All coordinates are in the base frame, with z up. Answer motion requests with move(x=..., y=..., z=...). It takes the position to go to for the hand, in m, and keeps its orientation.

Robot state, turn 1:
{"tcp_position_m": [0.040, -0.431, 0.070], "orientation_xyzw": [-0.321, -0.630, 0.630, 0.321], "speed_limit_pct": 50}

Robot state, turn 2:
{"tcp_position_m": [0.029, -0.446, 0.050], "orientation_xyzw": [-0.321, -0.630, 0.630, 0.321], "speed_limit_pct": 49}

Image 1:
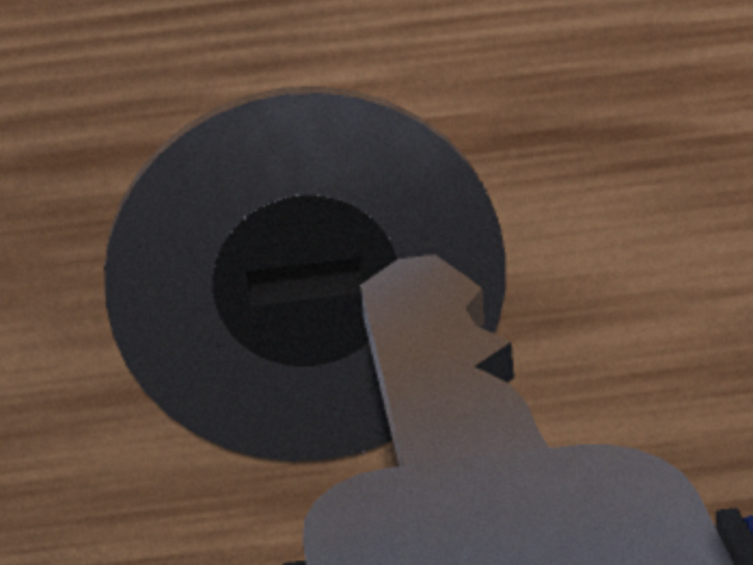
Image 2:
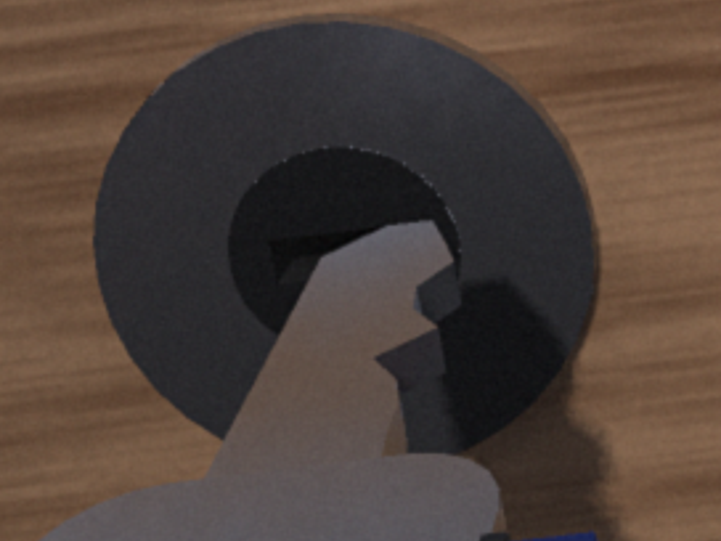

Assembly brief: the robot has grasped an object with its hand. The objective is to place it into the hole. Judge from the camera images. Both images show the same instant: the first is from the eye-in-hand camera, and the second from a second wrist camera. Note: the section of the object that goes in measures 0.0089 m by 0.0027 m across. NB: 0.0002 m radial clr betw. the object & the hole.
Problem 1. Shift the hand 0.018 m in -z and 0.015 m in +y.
move(x=0.029, y=-0.431, z=0.032)
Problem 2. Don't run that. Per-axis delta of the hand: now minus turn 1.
[-0.011, -0.015, -0.020]
